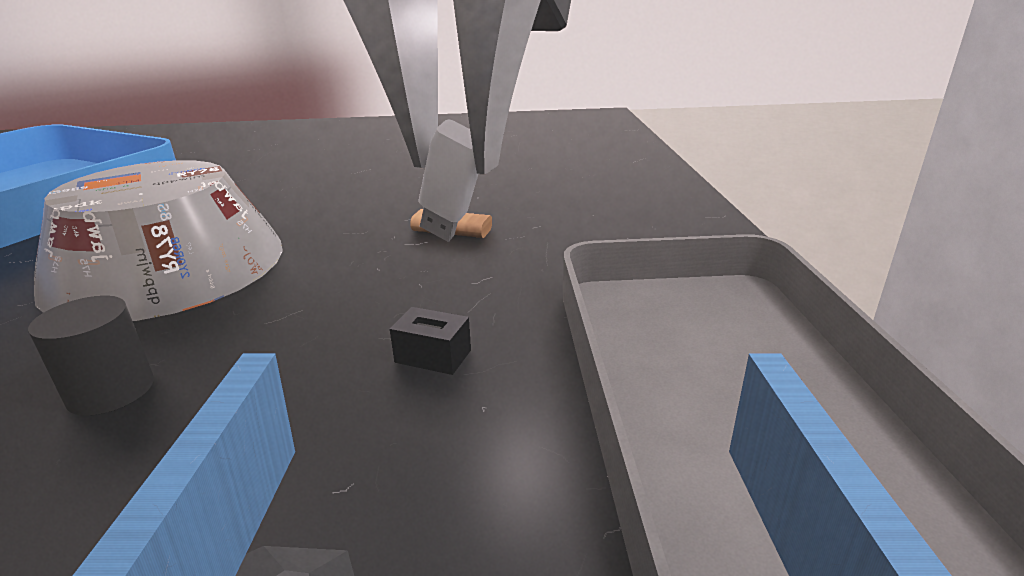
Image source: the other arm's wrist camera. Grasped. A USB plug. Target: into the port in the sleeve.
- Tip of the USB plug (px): (436, 231)
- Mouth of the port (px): (429, 322)
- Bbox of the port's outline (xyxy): [411, 316, 448, 329]
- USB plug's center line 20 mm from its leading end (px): (447, 189)
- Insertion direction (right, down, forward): [0.02, 0.88, 0.48]
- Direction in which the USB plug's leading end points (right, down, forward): [-0.27, 0.63, 0.73]
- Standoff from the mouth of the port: 30.9 mm
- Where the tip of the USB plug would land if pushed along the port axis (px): (443, 305)
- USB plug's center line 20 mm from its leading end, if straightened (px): (431, 176)
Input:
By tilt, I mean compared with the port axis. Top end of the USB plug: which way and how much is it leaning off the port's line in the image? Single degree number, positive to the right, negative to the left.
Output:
13°
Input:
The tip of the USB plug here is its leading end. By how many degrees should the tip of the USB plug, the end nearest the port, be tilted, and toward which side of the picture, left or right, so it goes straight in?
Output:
13° to the right
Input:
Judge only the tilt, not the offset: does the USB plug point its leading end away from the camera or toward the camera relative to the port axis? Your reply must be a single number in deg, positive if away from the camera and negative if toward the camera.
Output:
+23
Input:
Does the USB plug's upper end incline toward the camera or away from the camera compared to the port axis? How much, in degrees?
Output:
23° toward
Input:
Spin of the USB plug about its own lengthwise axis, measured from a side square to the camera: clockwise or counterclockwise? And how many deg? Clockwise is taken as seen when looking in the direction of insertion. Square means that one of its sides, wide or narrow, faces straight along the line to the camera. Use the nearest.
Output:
20° clockwise
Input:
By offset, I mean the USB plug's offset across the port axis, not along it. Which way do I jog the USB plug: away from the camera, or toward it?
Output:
toward
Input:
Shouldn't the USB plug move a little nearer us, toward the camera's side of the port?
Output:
Yes
